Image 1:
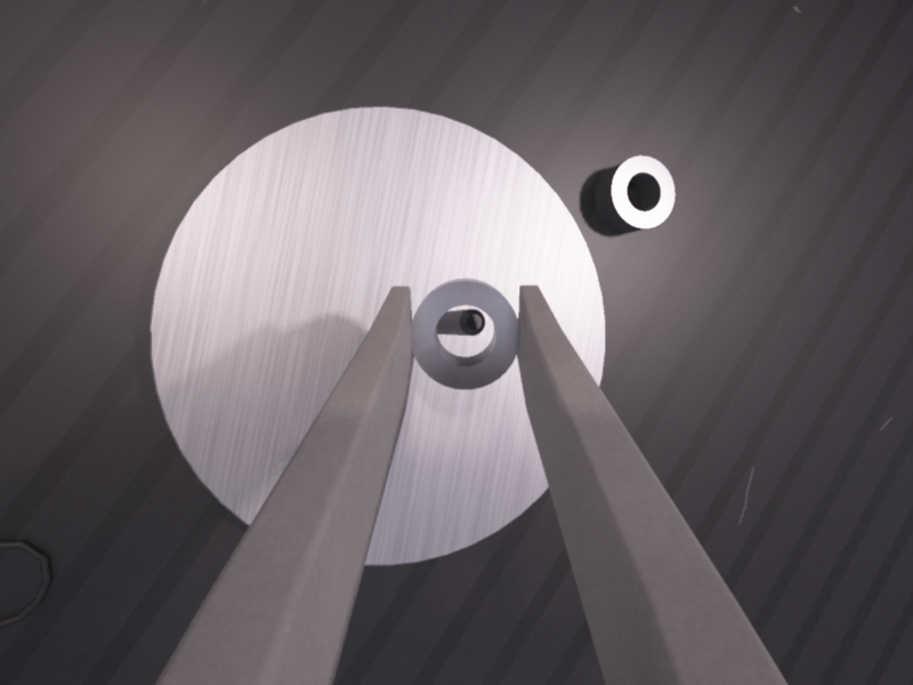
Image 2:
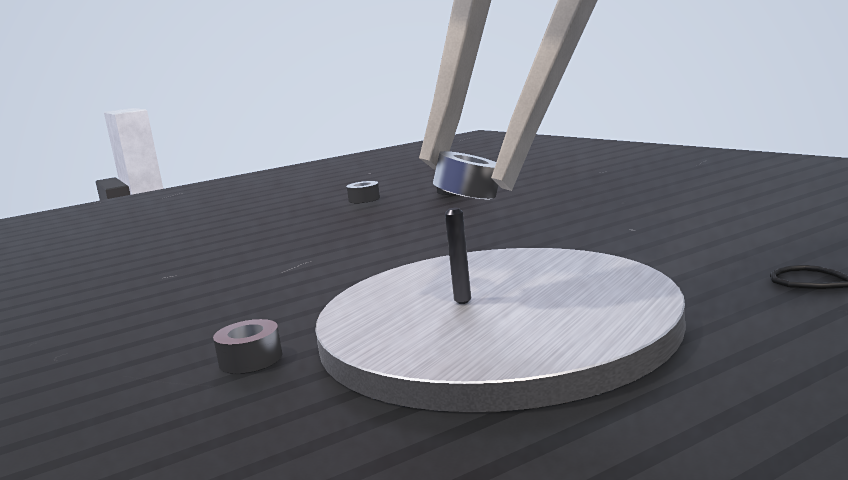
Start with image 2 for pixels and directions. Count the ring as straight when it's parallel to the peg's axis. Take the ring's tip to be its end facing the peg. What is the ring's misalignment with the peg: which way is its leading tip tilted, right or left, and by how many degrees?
Left, 18 degrees
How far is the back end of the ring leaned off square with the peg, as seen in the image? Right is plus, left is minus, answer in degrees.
18°
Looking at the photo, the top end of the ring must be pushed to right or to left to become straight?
left
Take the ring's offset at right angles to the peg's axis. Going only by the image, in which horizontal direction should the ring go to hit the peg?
Leftward
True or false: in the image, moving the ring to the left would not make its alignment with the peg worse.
True
